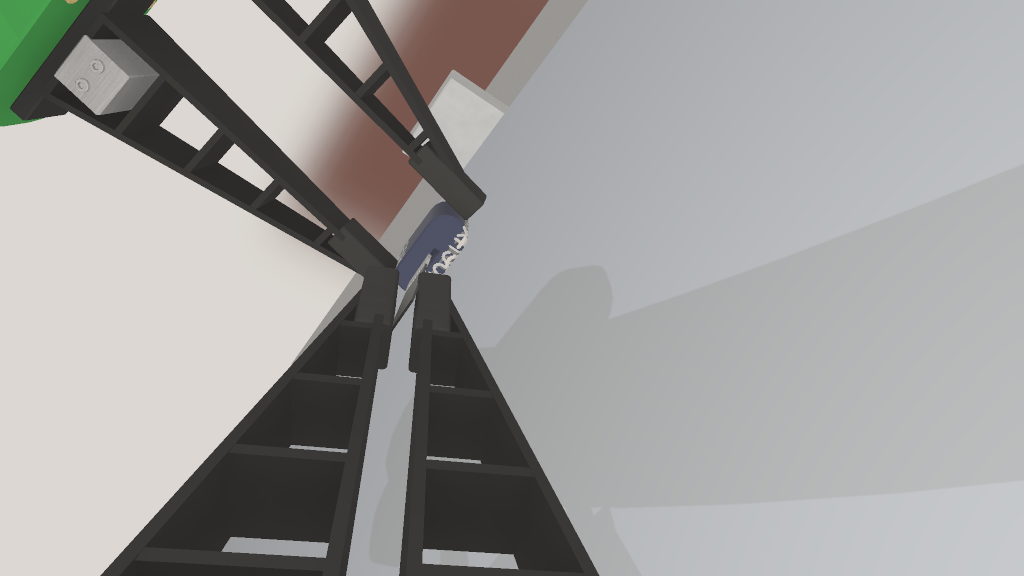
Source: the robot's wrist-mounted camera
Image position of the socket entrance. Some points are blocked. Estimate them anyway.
x=427, y=263
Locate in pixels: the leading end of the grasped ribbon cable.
x=420, y=268
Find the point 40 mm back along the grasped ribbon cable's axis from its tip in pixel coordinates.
x=401, y=314
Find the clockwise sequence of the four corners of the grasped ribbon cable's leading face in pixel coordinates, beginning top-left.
x=428, y=253, x=431, y=255, x=412, y=283, x=409, y=281
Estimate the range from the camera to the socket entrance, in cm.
23.0 cm
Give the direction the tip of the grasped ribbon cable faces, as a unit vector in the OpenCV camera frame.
[-0.01, -0.31, 0.95]
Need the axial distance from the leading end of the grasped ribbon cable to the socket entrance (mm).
20.5 mm
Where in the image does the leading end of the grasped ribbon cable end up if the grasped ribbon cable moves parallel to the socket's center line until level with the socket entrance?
x=425, y=244
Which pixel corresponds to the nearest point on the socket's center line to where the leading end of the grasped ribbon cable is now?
x=422, y=288
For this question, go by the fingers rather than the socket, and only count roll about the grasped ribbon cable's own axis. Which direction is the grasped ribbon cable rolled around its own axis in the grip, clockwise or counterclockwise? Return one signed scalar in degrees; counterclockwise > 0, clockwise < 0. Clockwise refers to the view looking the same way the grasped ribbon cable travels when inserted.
-26
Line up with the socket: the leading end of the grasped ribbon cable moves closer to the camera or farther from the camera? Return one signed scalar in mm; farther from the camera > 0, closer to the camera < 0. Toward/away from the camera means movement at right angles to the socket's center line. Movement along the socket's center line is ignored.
+6.3
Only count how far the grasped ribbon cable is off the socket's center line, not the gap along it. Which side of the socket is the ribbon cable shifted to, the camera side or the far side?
The camera side, 6.3 mm.
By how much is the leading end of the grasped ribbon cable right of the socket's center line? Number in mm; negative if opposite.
-1.7
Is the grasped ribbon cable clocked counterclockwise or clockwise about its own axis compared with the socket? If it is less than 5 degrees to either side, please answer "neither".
neither
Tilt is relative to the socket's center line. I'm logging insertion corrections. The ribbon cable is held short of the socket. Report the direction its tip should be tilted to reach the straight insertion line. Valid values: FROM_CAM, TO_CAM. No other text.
TO_CAM
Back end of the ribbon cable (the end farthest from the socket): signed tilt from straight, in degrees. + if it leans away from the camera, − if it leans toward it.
-6°
